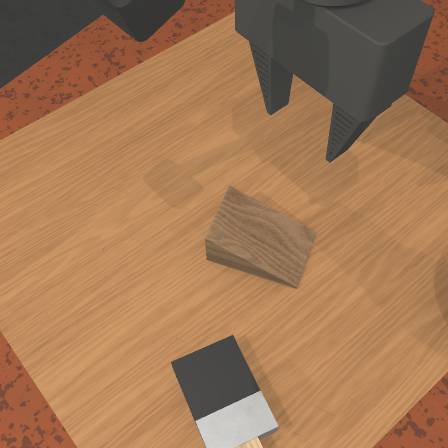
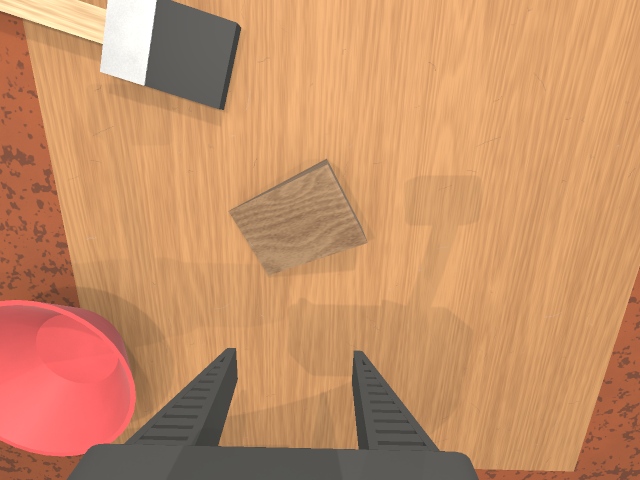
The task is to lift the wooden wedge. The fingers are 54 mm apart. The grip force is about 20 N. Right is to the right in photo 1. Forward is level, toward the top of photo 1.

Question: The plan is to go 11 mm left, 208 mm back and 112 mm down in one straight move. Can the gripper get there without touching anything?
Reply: No.
